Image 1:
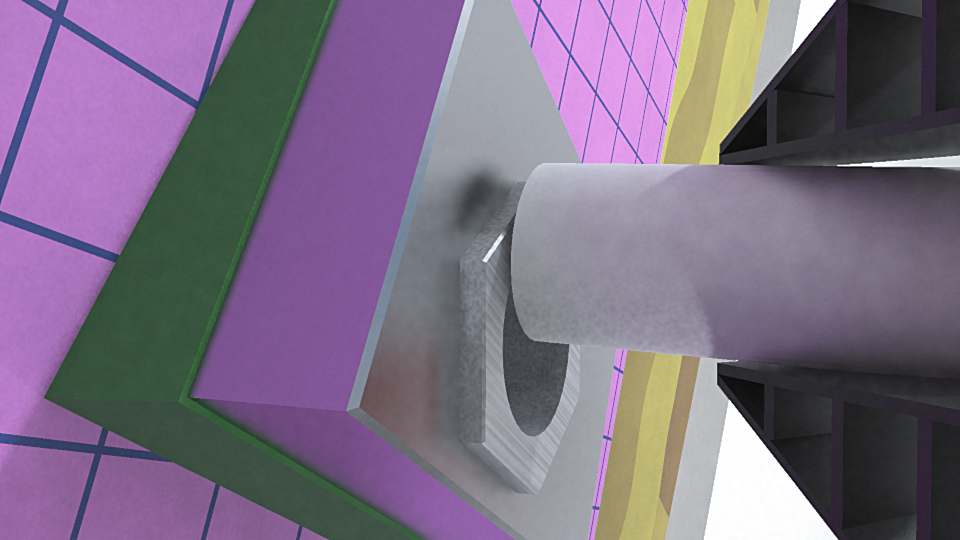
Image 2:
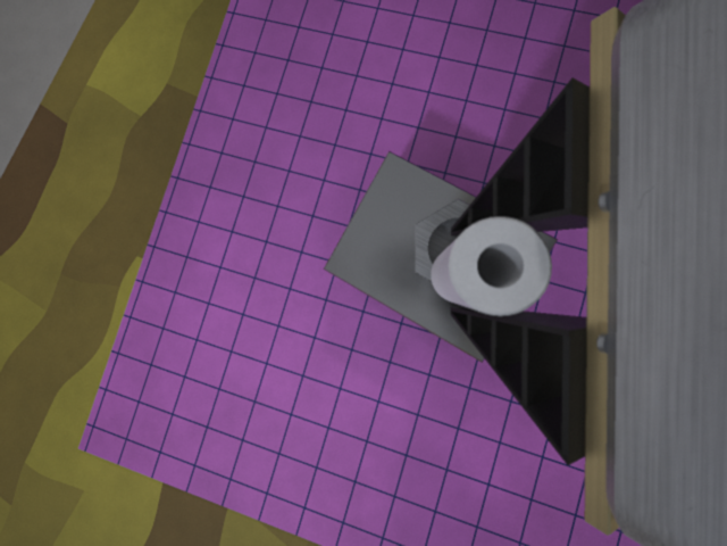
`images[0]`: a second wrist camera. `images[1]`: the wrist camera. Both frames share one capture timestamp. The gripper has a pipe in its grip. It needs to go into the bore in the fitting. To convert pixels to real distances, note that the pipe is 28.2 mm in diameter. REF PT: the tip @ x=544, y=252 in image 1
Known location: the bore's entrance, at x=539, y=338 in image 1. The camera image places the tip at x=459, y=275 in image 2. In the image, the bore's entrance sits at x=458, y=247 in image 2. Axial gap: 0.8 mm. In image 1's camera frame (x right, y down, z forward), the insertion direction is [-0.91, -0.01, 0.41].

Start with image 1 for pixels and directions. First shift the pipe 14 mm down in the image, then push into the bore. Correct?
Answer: Not yet. Tilt the pipe's back end 2.8° up in the image, pivoting on its tip. Then make that move, and slide it straight in.
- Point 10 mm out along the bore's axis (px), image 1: x=600, y=341
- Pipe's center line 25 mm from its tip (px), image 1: x=704, y=260
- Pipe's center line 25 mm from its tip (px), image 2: x=468, y=272
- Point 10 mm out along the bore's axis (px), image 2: x=462, y=246
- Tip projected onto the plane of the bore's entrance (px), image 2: x=459, y=275
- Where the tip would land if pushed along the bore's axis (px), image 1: x=539, y=252
